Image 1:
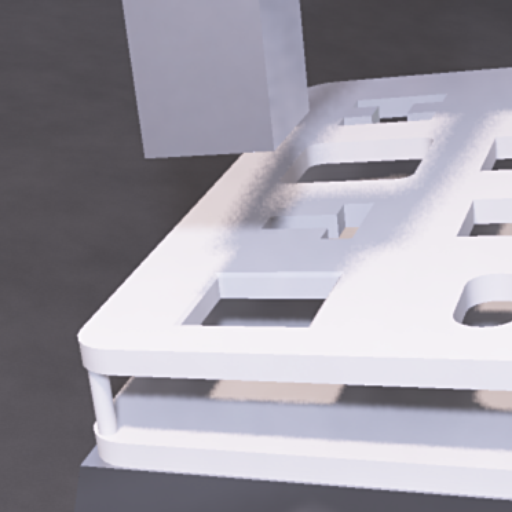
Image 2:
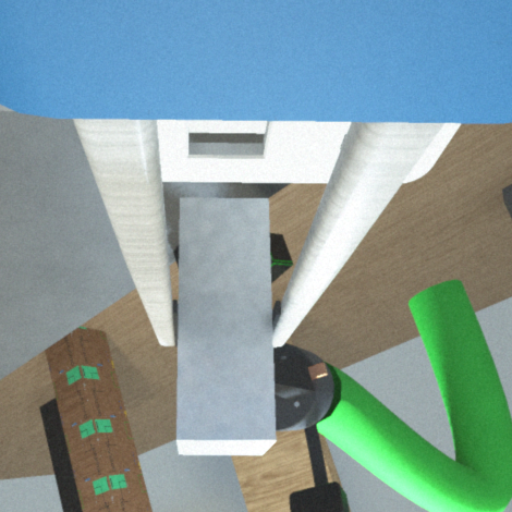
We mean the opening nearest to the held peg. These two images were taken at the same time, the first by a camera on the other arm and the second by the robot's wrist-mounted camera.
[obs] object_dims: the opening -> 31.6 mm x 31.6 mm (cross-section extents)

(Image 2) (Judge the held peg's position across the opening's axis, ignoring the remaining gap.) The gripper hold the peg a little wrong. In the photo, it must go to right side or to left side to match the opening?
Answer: Right side
